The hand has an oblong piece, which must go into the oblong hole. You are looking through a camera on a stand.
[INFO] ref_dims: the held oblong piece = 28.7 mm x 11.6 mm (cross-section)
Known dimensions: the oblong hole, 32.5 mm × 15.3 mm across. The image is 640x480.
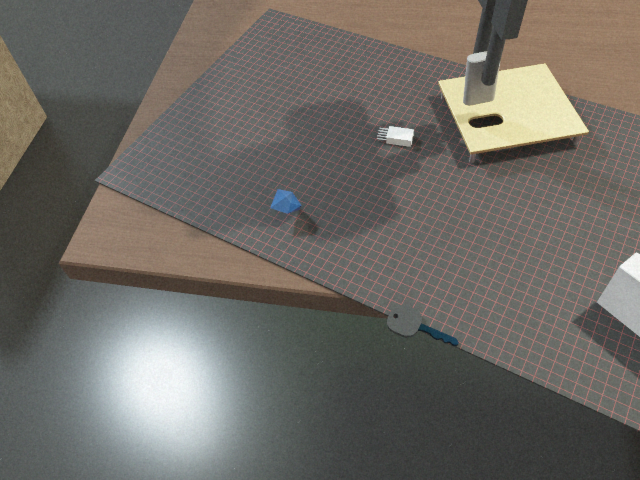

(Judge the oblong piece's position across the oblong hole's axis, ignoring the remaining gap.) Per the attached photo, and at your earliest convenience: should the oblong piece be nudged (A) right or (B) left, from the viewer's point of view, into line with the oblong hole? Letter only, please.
A

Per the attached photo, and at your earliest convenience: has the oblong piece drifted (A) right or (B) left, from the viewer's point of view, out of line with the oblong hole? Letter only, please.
B
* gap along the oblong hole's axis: 0.0184 m
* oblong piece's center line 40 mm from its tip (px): [483, 63]

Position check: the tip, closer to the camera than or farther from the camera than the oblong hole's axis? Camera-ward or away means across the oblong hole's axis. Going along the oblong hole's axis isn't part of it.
farther
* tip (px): [478, 100]
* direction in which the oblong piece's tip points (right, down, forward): [0.11, 0.60, 0.79]
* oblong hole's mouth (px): [486, 120]

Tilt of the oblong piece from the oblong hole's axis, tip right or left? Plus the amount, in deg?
right, 3°

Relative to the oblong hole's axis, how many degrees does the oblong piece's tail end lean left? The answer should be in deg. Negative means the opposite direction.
3
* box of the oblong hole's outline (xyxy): [468, 112, 503, 127]
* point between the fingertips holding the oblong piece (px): [482, 72]

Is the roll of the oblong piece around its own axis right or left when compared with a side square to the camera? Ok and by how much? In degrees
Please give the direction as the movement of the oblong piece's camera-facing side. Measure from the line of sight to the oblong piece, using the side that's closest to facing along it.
right, 24°
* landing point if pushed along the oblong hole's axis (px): [475, 115]
